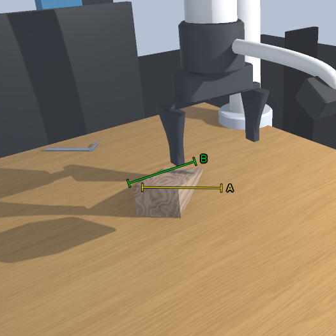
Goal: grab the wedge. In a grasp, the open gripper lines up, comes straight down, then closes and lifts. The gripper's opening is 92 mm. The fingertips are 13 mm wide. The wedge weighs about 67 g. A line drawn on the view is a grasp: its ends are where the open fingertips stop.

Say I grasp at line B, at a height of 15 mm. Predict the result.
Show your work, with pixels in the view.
Open fingertips: (128, 183) and (194, 161)
Way in: clear.
The fingers overlap it by 4 mm from their tips.
They meet a corner or a slope.
That's too steep for friction to hold.
Answer: It slips out of the fingers as they lift.
